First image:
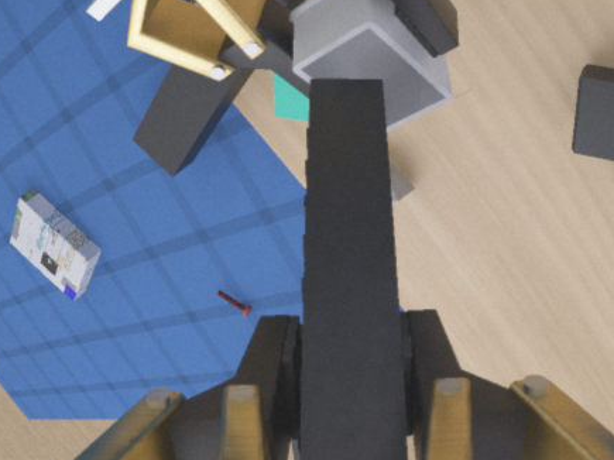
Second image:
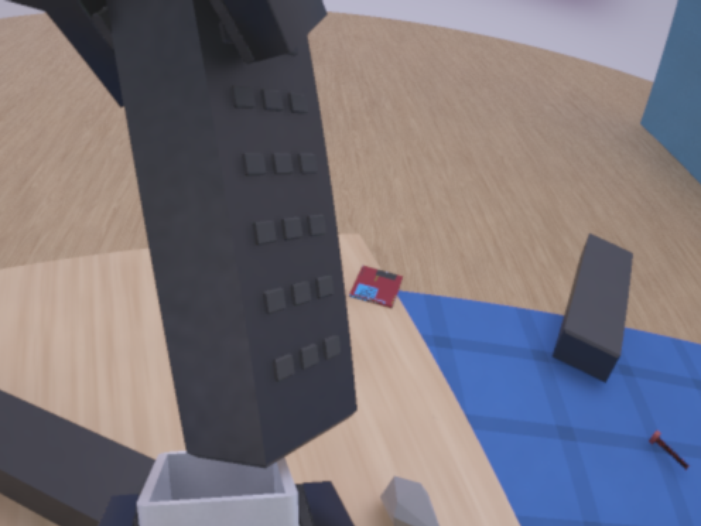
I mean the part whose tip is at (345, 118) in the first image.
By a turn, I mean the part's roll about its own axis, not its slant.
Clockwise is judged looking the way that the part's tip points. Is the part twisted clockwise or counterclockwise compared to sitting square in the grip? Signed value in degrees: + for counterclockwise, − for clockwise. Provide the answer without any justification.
-4

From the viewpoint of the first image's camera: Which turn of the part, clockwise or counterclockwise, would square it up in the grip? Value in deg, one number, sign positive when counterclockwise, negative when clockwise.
+4
